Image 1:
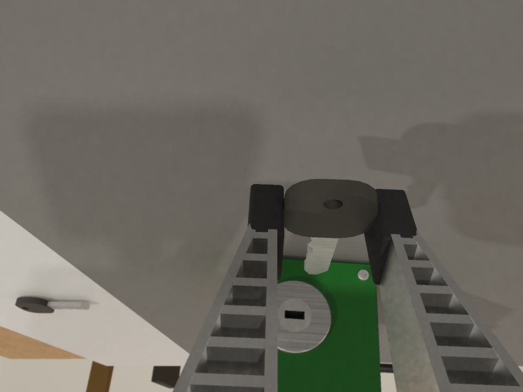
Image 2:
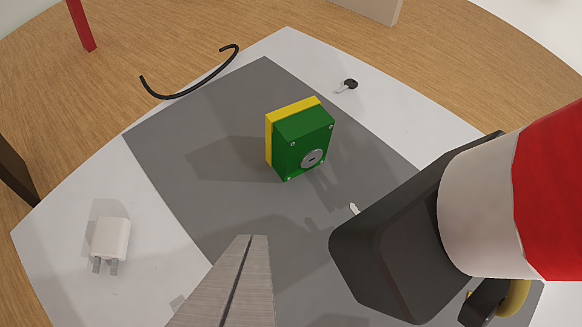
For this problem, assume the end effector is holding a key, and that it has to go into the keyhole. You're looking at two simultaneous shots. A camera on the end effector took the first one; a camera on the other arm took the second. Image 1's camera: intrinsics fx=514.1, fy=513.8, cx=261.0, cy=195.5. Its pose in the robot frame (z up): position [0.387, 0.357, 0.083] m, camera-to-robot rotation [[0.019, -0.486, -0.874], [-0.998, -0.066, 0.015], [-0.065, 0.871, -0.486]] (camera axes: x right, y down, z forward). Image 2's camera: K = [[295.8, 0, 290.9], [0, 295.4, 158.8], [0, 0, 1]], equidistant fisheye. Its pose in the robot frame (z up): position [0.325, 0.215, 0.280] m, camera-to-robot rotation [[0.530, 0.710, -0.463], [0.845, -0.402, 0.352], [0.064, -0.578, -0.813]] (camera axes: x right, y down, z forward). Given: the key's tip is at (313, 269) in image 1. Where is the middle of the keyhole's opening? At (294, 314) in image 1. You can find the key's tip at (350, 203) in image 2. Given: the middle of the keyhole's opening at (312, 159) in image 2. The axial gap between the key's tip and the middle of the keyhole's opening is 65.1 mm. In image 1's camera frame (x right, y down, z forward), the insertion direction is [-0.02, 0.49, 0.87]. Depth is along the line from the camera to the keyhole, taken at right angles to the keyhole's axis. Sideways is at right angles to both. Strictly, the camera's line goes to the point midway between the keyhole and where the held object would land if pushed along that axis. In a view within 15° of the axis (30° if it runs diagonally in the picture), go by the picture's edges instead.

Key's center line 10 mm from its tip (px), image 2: (356, 211)
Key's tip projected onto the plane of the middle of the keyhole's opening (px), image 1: (294, 331)
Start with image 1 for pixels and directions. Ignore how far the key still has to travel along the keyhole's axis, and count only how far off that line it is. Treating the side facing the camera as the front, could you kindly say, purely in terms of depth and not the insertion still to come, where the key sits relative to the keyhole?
In front of it
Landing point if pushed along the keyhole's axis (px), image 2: (312, 156)
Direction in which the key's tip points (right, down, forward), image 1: [-0.02, 0.50, 0.86]
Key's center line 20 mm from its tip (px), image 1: (321, 237)
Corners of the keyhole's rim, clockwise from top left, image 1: (284, 310), (304, 311), (304, 319), (284, 318)
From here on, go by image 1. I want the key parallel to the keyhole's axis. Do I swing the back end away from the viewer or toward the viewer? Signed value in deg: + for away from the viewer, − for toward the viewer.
-1
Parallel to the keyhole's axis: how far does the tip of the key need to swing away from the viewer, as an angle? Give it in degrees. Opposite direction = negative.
+1
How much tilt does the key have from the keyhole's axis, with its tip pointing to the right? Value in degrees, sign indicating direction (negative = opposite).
0
